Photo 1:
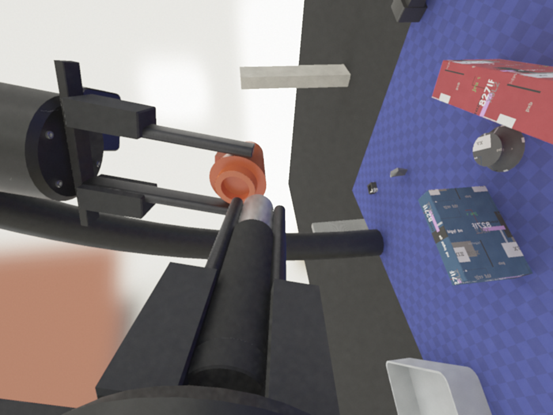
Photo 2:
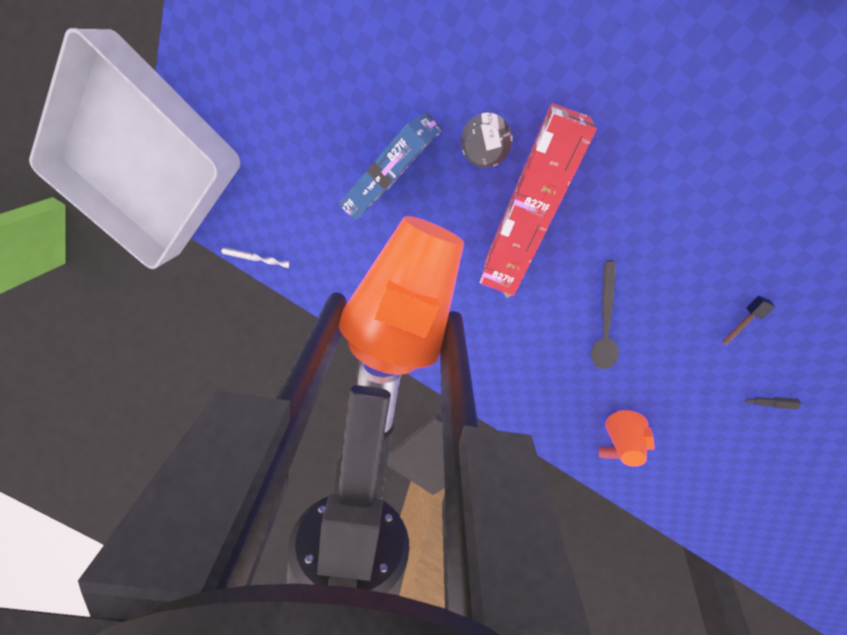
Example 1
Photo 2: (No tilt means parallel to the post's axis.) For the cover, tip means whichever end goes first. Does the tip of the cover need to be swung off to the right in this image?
Yes.
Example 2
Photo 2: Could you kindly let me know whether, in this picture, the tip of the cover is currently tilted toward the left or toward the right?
The tip is tilted toward the left.
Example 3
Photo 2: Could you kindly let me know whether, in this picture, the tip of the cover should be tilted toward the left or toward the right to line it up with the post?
The tip should be tilted toward the right.
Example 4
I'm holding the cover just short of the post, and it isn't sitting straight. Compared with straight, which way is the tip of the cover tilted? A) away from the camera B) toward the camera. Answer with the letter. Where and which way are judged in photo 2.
B
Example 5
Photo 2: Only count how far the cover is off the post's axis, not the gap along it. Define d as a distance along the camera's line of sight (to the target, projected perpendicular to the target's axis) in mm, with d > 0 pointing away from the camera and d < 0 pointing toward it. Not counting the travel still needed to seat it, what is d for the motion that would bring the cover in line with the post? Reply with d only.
19.5
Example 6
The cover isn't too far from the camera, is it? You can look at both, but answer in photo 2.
No, it isn't.
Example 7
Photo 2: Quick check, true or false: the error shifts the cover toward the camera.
True
